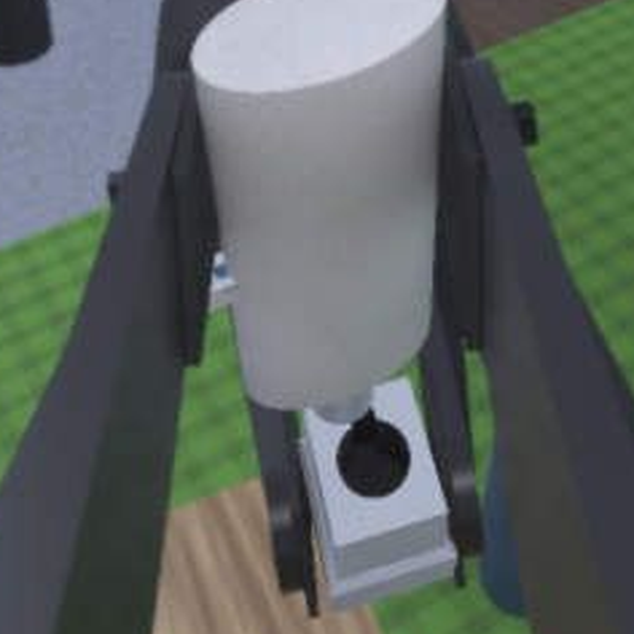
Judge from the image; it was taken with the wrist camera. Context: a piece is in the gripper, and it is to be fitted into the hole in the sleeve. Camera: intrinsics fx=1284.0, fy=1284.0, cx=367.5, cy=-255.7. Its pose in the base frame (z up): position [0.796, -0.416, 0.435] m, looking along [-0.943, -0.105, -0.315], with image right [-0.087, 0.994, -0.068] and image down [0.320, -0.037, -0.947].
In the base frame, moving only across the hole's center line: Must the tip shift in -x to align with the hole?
no
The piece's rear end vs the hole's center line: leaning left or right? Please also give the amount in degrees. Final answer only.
0°
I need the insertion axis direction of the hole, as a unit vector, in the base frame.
[-0.37, -0.08, -0.93]
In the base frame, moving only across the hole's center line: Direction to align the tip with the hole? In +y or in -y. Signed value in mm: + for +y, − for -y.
5
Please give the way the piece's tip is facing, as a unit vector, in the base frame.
[-0.37, -0.09, -0.93]
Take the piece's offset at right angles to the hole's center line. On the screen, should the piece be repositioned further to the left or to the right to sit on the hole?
It should be repositioned further to the right.
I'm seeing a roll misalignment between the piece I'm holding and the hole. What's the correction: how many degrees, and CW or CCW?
8° CW
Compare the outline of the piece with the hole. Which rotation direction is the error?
Counterclockwise
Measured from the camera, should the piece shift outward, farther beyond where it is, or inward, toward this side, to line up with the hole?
Inward
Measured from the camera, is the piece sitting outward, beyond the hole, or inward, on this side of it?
Outward
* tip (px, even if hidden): (340, 389)
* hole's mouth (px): (373, 457)
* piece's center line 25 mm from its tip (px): (336, 304)
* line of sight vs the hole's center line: 21°
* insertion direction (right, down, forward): [0.01, 0.76, 0.65]
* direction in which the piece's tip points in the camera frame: [0.01, 0.76, 0.65]
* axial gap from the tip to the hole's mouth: 20 mm
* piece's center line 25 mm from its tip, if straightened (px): (335, 304)
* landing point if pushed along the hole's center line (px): (343, 446)
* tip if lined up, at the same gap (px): (372, 400)
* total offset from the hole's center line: 5 mm
